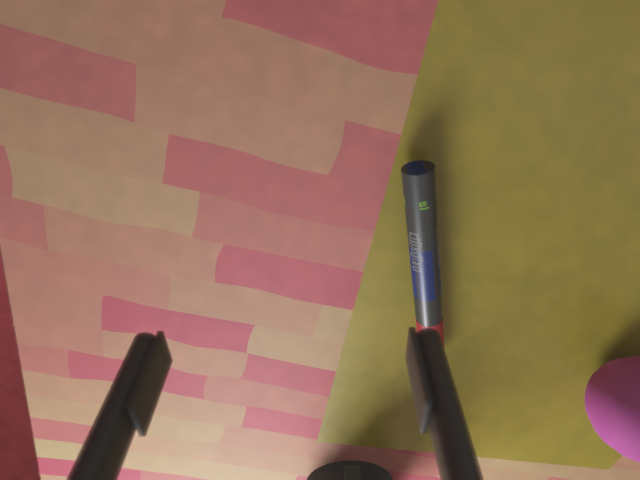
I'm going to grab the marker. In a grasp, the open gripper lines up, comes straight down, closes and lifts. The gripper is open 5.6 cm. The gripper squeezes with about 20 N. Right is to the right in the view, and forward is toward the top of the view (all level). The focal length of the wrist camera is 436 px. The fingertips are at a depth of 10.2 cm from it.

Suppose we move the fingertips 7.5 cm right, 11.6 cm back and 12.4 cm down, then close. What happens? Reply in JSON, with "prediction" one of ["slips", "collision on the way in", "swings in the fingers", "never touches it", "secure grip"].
{"prediction": "secure grip"}

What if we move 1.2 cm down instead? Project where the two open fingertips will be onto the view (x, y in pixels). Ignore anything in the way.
[182, 309] and [399, 305]

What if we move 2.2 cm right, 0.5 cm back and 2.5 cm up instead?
[250, 459] and [539, 456]
